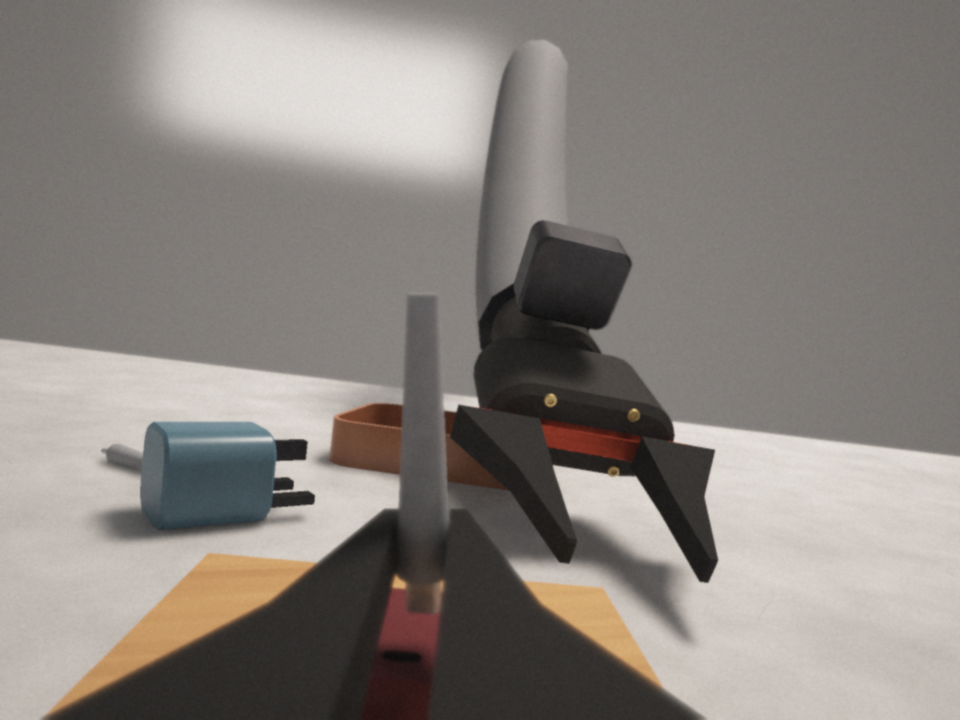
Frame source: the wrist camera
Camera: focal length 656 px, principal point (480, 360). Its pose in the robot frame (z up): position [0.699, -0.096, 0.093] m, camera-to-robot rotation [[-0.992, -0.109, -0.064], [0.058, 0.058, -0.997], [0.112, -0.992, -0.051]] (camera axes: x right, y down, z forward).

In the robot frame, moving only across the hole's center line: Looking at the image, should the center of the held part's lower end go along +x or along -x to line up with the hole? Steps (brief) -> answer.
Move right ≈ -2.8 mm, along [-1.00, 0.01, 0.00]
Move farther from the camera ≈ -4.0 mm, along [-0.01, -1.00, 0.00]
x: -2.8 × -1.0 + -4.0 × -0.01 = 2.8 mm
Answer: +x
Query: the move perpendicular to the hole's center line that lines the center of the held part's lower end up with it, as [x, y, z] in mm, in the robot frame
[2.9, 3.9, 0.0]
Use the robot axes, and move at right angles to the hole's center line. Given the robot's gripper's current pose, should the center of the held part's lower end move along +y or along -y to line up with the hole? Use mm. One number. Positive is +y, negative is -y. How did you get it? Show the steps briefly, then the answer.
Move right ≈ -2.8 mm, along [-1.00, 0.01, 0.00]
Move farther from the camera ≈ -4.0 mm, along [-0.01, -1.00, 0.00]
y: -2.8 × 0.01 + -4.0 × -1.0 = 4.0 mm
Answer: 4.0
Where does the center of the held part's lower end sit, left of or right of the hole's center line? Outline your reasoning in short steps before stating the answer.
Tip at (423, 609), hole at (401, 656)
Gap along the axis ≈ 6.5 mm
Pushed straight in, it lands at (419, 646)
Its miss has a component of 16.5 px right
Scale that way ≈ 5.84 px/mm
Offset = 16.5 / 5.84 = 2.8 mm
Answer: right
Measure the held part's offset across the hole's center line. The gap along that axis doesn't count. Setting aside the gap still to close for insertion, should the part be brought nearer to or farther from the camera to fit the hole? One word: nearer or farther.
nearer
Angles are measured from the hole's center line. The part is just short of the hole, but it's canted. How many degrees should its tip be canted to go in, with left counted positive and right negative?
+6°
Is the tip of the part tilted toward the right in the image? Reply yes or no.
yes
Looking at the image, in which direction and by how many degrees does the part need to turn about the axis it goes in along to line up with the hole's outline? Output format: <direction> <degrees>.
counterclockwise 7
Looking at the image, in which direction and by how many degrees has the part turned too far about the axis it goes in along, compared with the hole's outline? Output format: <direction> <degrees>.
clockwise 7
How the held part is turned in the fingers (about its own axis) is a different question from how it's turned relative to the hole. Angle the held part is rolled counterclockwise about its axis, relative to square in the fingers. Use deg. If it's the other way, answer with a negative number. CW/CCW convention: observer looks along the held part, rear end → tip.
-5
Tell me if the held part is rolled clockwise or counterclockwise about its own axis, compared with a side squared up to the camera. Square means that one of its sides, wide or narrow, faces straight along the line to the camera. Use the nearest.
clockwise
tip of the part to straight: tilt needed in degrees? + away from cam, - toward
-5°
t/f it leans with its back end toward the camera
true
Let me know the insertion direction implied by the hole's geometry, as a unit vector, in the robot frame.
[0.00, 0.00, -1.00]
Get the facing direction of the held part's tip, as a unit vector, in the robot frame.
[-0.10, -0.09, -0.99]
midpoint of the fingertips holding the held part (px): (425, 530)
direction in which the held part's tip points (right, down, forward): [-0.01, 0.99, 0.14]
